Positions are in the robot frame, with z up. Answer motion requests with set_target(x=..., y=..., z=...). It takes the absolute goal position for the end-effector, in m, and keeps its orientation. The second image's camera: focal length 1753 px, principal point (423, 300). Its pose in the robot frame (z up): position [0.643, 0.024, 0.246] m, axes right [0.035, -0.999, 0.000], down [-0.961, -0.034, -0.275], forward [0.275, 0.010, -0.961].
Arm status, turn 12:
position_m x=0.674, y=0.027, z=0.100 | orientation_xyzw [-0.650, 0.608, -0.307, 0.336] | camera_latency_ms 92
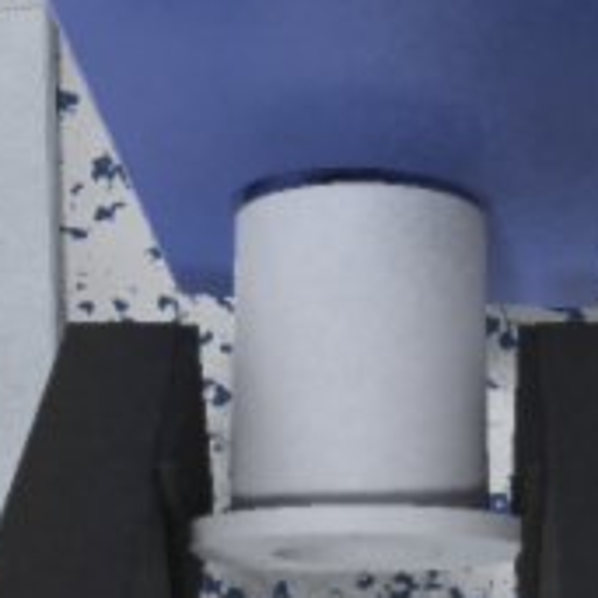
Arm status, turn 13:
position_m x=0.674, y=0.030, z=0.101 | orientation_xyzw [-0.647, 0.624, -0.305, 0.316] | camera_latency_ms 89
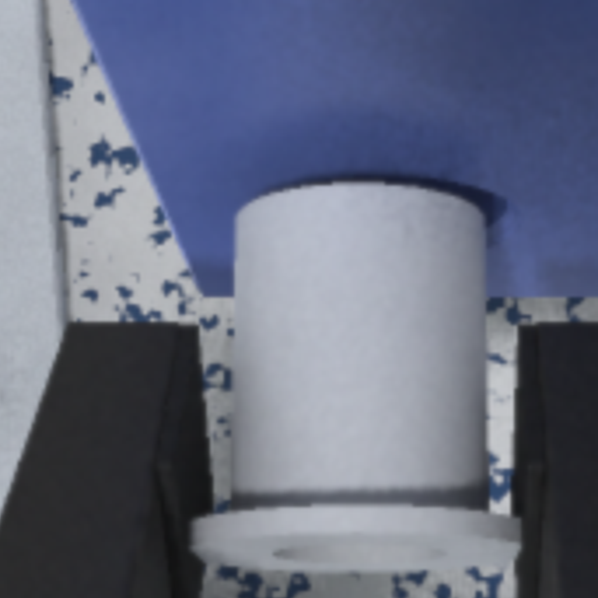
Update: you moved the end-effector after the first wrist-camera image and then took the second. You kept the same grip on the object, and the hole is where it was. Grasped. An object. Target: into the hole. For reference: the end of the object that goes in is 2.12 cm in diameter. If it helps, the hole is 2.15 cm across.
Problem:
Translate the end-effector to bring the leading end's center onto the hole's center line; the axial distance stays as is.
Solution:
set_target(x=0.674, y=0.028, z=0.092)
